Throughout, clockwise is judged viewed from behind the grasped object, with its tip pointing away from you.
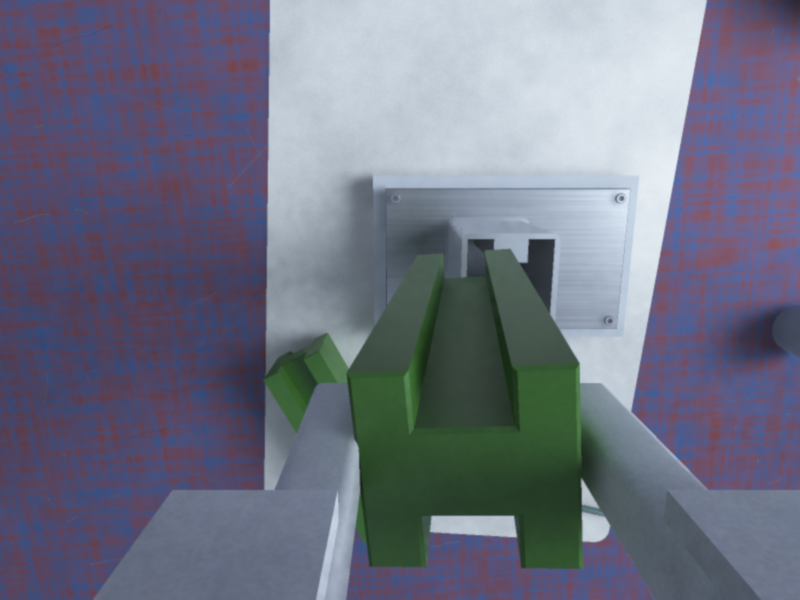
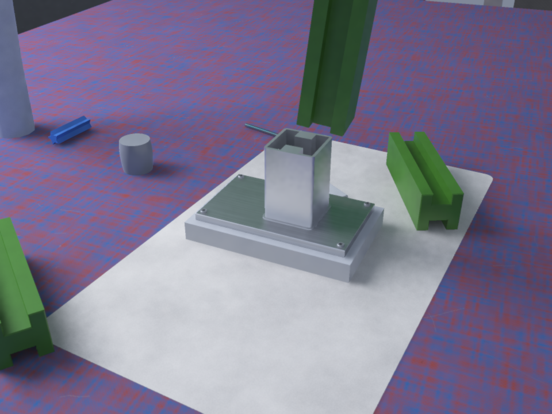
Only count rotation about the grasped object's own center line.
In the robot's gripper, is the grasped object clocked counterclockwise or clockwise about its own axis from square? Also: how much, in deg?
Counterclockwise, 5°
